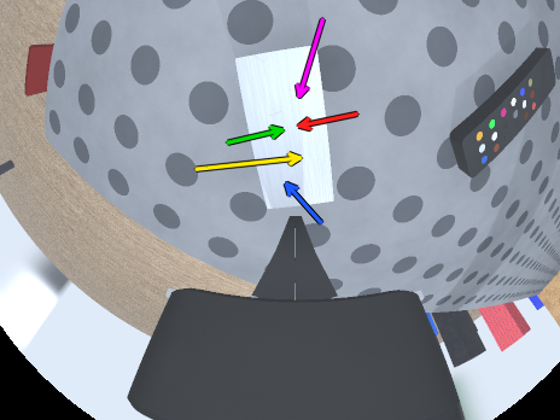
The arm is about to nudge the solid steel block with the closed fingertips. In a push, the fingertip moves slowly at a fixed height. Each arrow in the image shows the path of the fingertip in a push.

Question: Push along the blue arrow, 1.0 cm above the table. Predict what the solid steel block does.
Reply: It slides, and turns clockwise by about 10° (seen from above).
